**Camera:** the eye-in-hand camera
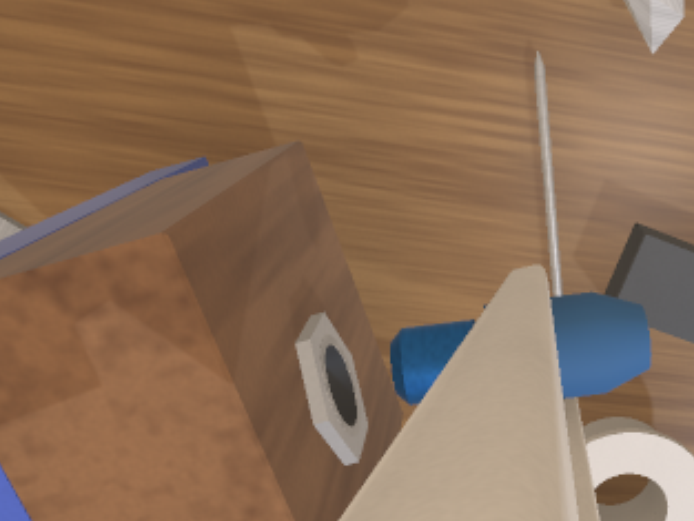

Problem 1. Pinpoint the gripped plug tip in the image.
(394, 368)

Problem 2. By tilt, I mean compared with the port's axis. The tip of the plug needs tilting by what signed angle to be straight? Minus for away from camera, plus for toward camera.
-5°

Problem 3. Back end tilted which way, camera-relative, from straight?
Away from the camera.

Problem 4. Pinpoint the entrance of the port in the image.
(341, 385)

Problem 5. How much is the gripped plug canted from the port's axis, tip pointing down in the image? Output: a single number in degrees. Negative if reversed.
-9

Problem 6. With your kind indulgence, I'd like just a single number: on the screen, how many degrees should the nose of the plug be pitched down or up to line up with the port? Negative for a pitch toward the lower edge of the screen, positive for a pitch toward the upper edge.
-9°

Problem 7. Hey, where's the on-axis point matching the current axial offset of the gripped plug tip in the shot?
(389, 371)

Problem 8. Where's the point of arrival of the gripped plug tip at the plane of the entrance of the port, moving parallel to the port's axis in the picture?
(348, 381)

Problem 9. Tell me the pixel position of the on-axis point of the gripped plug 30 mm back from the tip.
(595, 342)

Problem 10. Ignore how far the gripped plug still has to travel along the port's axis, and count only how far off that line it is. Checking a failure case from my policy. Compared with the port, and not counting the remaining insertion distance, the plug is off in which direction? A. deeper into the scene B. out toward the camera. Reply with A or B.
A

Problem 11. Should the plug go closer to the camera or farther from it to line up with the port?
Closer

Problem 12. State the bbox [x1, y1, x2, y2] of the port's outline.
[324, 344, 356, 426]

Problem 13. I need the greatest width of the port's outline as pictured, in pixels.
85 px

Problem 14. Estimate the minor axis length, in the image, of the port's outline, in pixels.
23 px
